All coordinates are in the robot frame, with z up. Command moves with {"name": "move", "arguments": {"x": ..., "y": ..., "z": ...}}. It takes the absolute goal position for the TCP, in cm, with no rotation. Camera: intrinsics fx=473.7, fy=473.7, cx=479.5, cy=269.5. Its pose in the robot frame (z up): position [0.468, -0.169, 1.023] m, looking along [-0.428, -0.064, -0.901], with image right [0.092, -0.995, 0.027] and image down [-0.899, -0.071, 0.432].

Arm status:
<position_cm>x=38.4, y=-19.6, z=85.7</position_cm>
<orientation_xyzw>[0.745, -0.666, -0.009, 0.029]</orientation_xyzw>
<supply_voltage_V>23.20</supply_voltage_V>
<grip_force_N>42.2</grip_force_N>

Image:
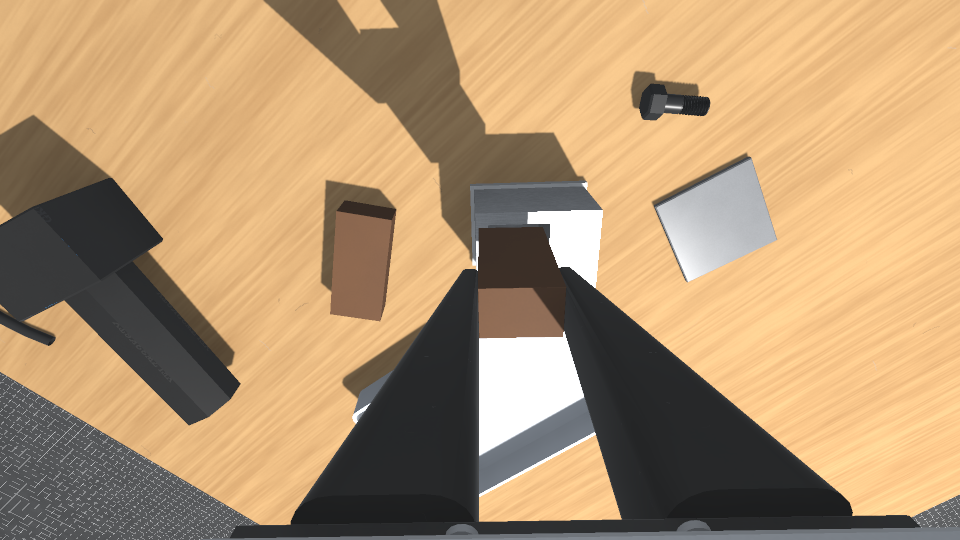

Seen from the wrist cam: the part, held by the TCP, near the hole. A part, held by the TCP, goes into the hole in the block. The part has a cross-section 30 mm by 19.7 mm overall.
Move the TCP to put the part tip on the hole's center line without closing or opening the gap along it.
{"name": "move", "arguments": {"x": 38.1, "y": -20.2, "z": 85.7}}

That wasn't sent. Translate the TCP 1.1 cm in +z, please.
{"name": "move", "arguments": {"x": 38.4, "y": -19.6, "z": 86.8}}
